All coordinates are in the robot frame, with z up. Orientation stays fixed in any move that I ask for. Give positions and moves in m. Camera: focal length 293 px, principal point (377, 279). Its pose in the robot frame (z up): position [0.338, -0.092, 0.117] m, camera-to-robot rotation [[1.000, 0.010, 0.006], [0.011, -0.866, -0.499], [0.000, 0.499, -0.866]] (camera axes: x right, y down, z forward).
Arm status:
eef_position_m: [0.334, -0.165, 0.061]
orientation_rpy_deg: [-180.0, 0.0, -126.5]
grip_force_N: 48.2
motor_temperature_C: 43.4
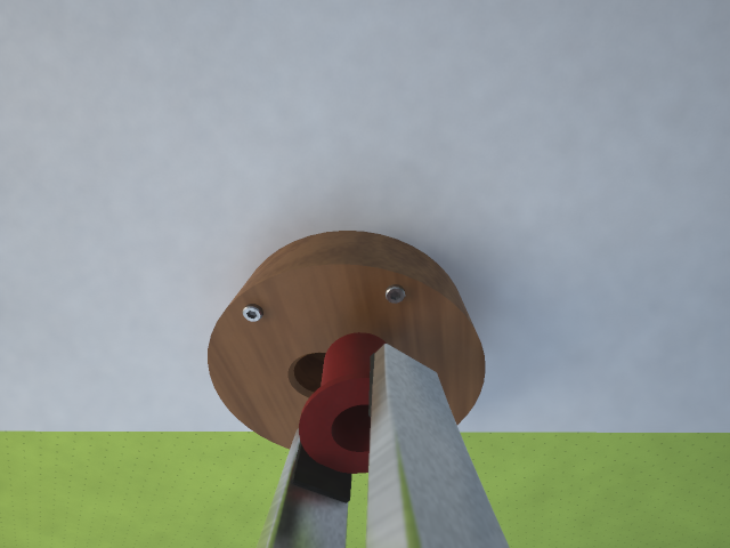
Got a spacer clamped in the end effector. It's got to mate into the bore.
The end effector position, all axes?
[0.334, -0.165, 0.061]
